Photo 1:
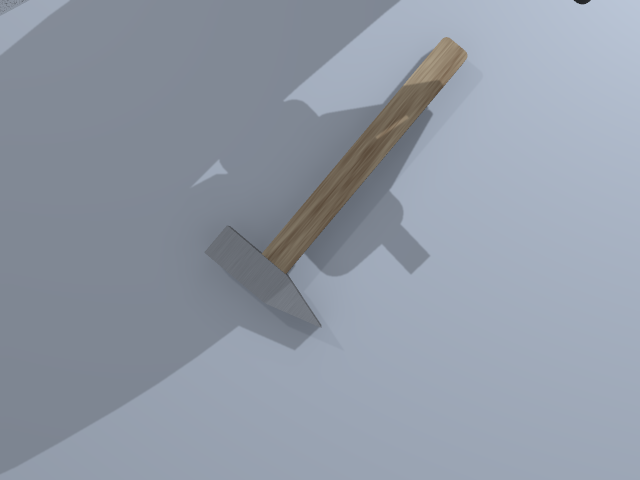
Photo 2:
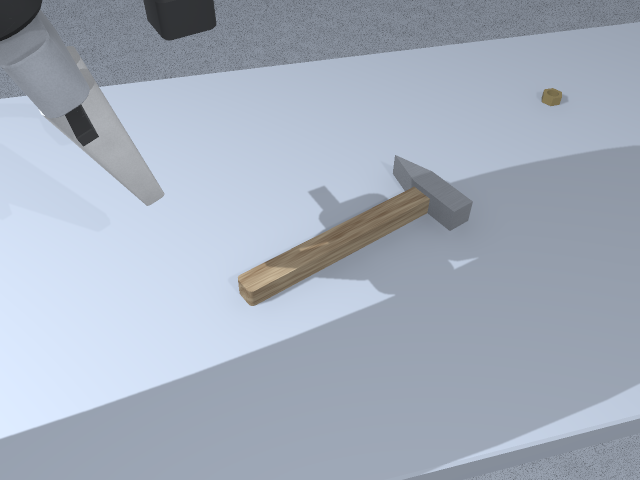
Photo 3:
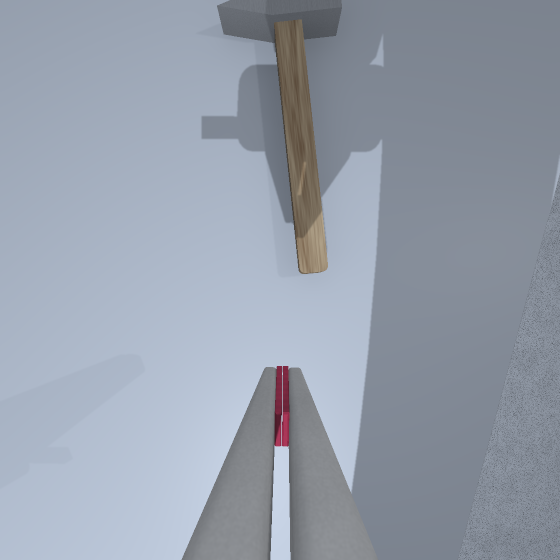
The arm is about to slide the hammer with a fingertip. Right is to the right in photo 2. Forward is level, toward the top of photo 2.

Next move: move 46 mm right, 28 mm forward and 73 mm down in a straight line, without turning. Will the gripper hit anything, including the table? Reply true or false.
false
